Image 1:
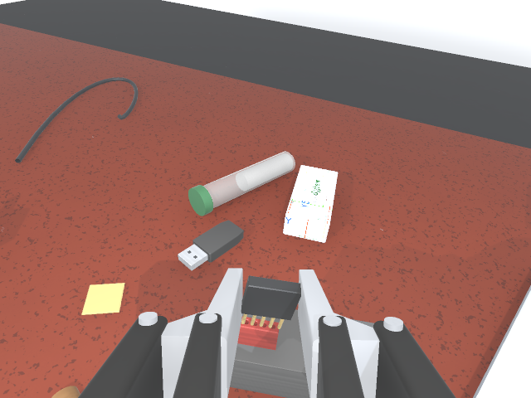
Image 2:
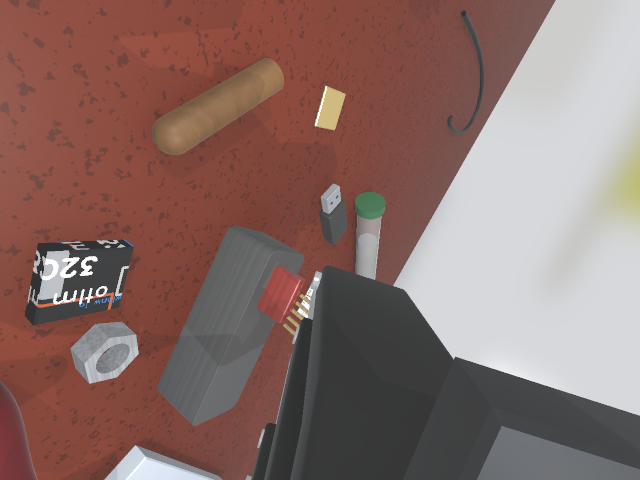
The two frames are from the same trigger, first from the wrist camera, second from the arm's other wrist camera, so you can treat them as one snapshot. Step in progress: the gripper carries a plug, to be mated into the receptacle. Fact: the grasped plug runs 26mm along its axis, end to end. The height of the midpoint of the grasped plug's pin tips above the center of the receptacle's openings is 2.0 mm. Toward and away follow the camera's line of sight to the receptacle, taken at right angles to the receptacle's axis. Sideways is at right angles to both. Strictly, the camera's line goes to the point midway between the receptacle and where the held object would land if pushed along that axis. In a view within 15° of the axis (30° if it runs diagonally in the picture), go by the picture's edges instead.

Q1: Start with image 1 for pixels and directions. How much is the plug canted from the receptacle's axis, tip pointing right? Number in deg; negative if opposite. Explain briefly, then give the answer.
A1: Tip at (261, 325)
20 mm back along its center line: (271, 294)
If it were straight, that would be at (264, 292)
The difference has a component of 7.2 px right
At about 2.88 px/mm, that's 7.2 / 2.88 = 2.5 mm
Its tail end leans asin(2.5 / 20) = 7° that way, so its tip points left
So: -7
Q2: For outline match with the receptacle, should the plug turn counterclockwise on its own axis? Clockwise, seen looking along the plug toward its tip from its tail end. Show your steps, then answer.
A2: Across its tip, its midline runs from (241, 322) to (280, 327)
Matched to the receptacle, that would run from (241, 320) to (280, 329)
So it's rolled about 7° counterclockwise
So: no
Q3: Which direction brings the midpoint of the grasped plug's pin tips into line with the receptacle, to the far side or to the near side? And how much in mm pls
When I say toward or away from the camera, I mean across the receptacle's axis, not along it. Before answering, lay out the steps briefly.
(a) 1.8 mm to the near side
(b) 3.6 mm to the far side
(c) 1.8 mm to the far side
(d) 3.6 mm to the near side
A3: Image 1: tip at (261, 325), receptacle at (255, 323)
Image 2: tip at (292, 310), receptacle at (293, 301)
Let g be the gap along the axis, d the offset away from image 1's camera, and s the offset to the right in image 1
s ≈ 2.3 mm
In image 1 it looks -0.4 mm out along the axis: 0.55 g + 0.84 d - 0.01 s = -0.4
In image 2 it looks 1.5 mm out along the axis: 0.91 g + 0.38 d + 0.15 s = 1.5
Solving: g = 2.0 mm, d = -1.8 mm
So: c
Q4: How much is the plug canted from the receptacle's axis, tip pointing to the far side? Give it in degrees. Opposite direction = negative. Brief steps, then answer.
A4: Tip at (261, 325)
20 mm back along its center line: (271, 294)
If it were straight, that would be at (264, 292)
The difference has a component of 0.9 px to the near side
At about 2.35 px/mm, that's 0.9 / 2.35 = 0.4 mm
Its tail end leans asin(0.4 / 20) = 1° that way, so its tip points to the far side
So: 1
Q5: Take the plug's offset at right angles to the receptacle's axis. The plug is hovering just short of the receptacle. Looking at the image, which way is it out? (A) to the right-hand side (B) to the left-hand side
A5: A
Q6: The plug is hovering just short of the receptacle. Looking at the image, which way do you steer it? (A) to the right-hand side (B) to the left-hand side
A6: B
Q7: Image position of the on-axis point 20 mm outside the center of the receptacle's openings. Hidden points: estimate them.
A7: (258, 291)
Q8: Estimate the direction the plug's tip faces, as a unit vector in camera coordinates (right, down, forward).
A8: [-0.20, 0.75, 0.63]
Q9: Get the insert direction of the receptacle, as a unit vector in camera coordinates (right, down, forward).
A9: [-0.07, 0.78, 0.62]
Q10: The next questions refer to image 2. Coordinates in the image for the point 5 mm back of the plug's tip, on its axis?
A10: (301, 318)
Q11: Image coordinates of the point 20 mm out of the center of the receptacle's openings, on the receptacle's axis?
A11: (335, 328)
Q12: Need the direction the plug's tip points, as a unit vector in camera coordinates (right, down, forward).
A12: [-0.74, -0.53, 0.42]
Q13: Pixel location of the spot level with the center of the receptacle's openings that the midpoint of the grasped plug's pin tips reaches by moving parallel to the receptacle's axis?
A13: (288, 307)
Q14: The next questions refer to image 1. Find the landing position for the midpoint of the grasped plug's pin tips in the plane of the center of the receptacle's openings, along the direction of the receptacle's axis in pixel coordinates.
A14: (260, 328)
